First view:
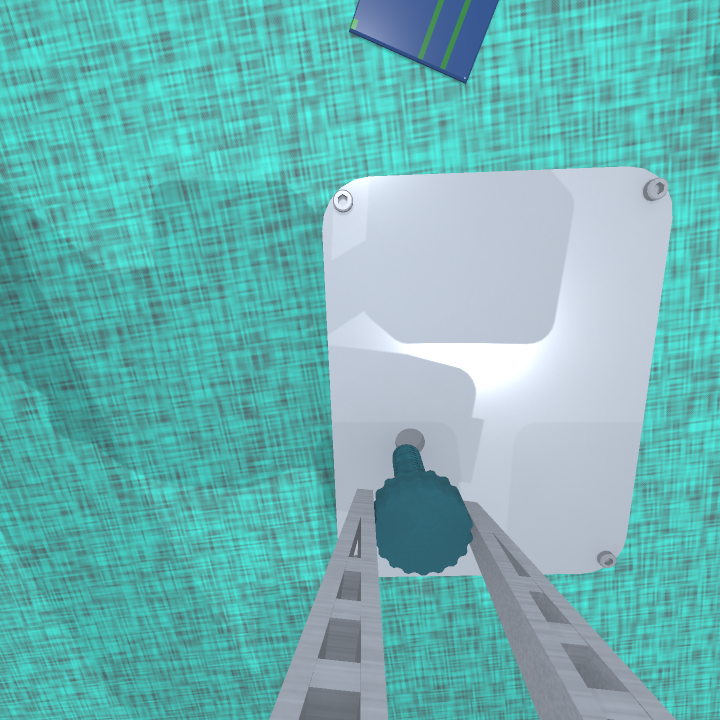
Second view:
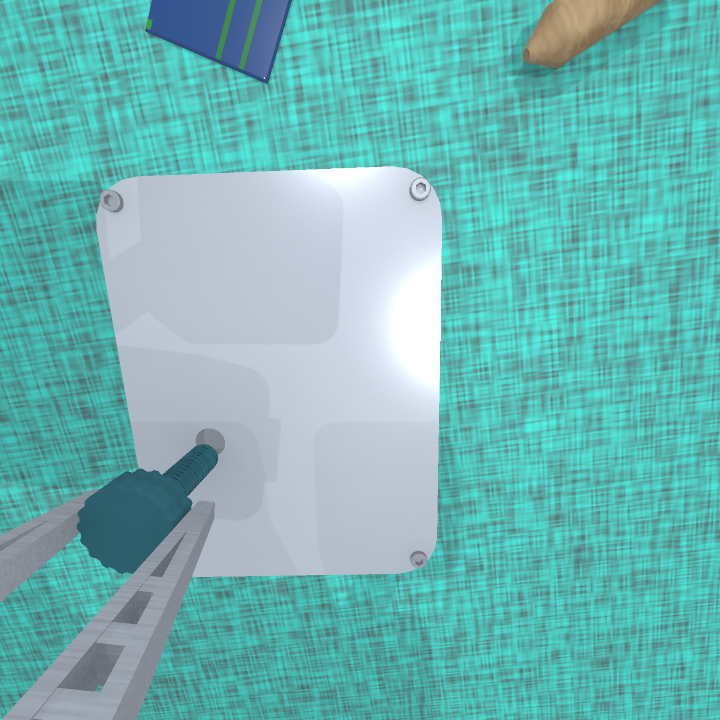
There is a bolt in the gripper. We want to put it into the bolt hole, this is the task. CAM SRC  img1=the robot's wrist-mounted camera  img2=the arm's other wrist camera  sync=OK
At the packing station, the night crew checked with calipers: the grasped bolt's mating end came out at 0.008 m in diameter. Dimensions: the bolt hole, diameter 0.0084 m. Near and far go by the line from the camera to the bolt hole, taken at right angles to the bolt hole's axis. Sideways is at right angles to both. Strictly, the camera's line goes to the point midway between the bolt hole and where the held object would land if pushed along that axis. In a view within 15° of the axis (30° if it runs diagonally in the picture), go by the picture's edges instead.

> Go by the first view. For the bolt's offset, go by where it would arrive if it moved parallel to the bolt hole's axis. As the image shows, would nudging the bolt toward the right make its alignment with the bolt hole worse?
No
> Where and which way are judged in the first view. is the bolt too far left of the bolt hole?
yes
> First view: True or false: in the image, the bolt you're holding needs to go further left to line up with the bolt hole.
False
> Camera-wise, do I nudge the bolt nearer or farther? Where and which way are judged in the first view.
nearer
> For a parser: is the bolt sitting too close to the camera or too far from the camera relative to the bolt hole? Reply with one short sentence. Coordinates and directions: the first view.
It is too far from the camera.
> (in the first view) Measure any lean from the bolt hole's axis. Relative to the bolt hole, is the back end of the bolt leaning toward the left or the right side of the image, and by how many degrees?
Toward the left side, 2 degrees
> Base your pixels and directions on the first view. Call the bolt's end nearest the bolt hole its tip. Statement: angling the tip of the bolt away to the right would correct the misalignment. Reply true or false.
false
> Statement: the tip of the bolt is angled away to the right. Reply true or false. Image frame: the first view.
true
